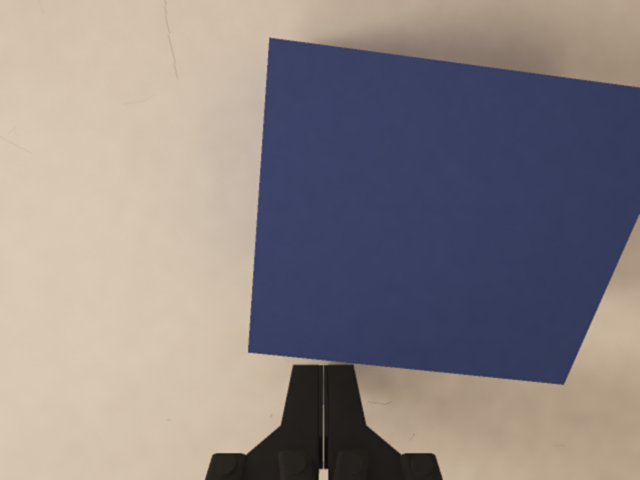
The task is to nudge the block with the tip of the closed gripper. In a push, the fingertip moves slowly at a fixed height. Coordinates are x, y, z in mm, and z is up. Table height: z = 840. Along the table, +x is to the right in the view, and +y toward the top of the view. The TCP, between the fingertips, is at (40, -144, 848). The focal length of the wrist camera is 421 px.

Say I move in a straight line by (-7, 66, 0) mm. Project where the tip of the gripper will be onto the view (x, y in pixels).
(293, 149)

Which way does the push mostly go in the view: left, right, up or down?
up

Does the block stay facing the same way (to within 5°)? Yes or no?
No

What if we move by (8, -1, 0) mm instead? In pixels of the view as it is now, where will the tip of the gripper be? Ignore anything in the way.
(352, 384)

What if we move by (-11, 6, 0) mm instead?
(284, 363)
